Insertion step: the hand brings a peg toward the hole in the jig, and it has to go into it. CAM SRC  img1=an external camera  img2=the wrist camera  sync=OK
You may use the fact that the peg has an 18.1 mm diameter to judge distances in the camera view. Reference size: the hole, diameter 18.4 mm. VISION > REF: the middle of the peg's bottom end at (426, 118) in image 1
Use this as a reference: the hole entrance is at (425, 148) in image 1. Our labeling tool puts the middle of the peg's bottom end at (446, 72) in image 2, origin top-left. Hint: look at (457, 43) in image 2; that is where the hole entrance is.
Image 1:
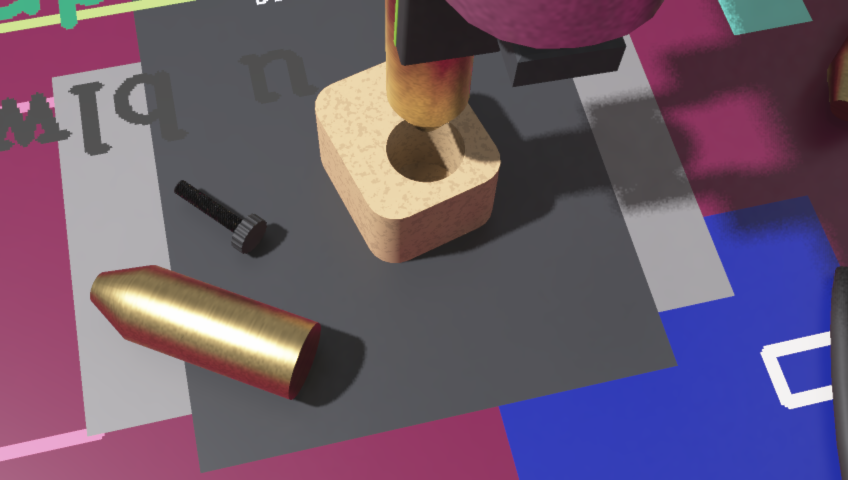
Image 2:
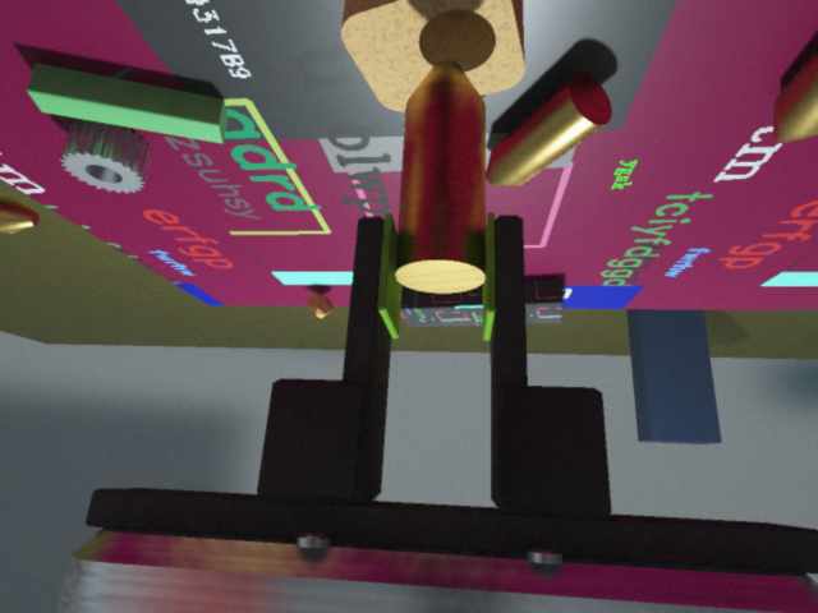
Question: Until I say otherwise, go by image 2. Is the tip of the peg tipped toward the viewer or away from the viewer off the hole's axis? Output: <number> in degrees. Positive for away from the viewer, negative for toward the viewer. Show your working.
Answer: Tip at (446, 72)
50 mm back along its center line: (440, 272)
If it were straight, that would be at (440, 272)
The difference has a component of 0.0 px away from the viewer
At about 1.83 px/mm, that's 0.0 / 1.83 = 0.0 mm
Its rear end leans asin(0.0 / 50) = 0° that way
=> 0
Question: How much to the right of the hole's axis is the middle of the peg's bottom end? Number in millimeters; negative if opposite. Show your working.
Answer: Tip at (446, 72), hole at (457, 43)
Gap along the axis ≈ 9.0 mm
Pushed straight in, it lands at (447, 42)
Its miss has a component of 9.5 px to the left
Scale that way ≈ 4.2 px/mm
Offset = 9.5 / 4.2 = 2.3 mm
=> -2.3
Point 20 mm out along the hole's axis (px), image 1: (428, 99)
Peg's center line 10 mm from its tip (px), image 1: (427, 92)
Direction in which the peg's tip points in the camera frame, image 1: [-0.03, 0.46, 0.89]
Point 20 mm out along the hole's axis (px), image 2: (455, 113)
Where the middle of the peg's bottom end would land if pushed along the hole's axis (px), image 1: (425, 139)
